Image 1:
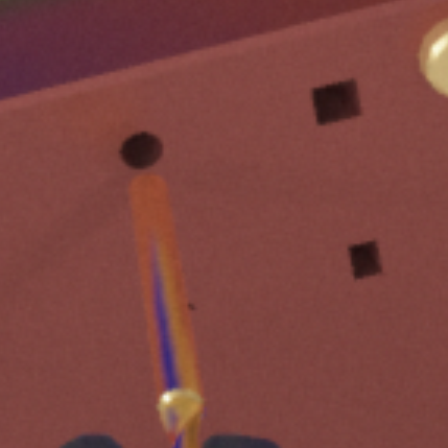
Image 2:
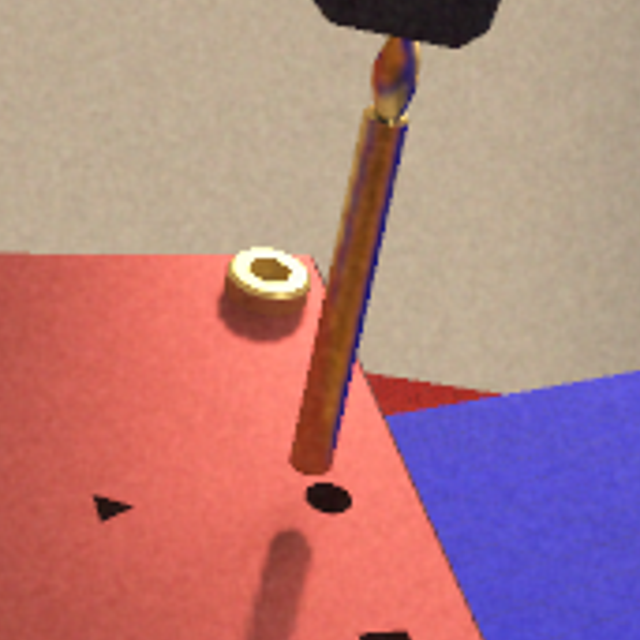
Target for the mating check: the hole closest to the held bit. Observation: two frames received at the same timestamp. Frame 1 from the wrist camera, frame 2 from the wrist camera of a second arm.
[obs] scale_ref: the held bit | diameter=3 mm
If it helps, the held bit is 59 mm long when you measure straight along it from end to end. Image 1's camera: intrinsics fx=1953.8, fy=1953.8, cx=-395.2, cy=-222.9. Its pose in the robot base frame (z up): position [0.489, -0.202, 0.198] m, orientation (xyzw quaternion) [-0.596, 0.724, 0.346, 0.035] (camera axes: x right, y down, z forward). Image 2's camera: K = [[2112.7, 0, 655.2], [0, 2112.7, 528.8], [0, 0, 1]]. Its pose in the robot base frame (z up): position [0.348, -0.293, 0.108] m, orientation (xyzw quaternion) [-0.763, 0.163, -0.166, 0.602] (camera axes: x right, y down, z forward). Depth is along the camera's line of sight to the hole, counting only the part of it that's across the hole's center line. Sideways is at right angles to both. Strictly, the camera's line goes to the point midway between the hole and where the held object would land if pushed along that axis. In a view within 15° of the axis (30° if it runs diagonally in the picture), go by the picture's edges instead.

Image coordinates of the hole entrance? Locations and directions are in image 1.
(141, 150)
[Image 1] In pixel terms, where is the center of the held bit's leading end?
(148, 188)
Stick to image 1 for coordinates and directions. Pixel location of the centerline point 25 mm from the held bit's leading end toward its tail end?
(180, 395)
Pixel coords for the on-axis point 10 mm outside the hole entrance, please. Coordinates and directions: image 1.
(175, 225)
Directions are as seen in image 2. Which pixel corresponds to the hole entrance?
(328, 498)
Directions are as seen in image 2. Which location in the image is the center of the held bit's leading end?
(309, 467)
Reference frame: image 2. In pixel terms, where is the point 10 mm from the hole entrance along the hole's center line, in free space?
(353, 387)
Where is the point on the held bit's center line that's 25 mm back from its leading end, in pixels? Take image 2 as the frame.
(382, 134)
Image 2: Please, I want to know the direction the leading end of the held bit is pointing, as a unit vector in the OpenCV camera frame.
[-0.26, 0.84, 0.47]
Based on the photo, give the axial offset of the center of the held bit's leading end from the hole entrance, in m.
0.003 m
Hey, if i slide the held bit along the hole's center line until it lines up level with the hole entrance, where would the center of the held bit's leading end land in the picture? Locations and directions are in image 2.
(303, 494)
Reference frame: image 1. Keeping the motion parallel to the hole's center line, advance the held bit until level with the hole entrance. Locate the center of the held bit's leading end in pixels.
(139, 169)
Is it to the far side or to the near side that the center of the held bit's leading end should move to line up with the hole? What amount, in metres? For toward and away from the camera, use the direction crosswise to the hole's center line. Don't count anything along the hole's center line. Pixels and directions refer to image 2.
0.000 m
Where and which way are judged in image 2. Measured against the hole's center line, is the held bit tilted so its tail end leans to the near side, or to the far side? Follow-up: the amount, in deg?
Far side, 10°
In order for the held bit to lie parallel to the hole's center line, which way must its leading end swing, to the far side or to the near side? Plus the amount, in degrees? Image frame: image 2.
Far side, 10°
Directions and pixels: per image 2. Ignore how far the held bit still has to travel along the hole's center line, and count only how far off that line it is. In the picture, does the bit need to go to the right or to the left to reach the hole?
It needs to go to the right.
